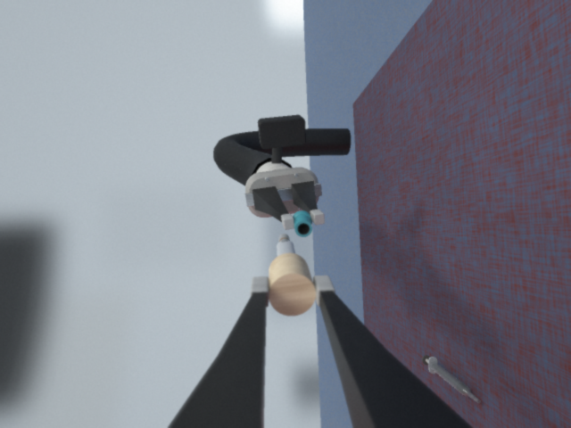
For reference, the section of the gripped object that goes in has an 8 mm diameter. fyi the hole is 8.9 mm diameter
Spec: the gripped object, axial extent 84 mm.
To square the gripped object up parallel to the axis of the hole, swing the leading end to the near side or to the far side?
near side
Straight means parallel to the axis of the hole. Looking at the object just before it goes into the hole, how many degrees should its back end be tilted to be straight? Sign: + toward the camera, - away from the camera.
-2°
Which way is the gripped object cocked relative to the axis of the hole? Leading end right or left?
left
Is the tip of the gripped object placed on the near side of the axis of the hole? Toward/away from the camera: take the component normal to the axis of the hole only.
no
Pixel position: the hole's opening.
(303, 229)
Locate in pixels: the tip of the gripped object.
(284, 238)
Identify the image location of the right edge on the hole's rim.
(309, 228)
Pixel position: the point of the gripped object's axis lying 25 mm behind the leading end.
(285, 250)
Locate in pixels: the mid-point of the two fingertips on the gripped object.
(290, 283)
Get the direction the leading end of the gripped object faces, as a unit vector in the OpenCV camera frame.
[-0.05, -0.23, 0.97]
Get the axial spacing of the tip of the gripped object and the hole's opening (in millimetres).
2.6
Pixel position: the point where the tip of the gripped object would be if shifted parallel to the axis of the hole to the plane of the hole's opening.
(284, 237)
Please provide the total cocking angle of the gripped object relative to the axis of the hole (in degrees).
4
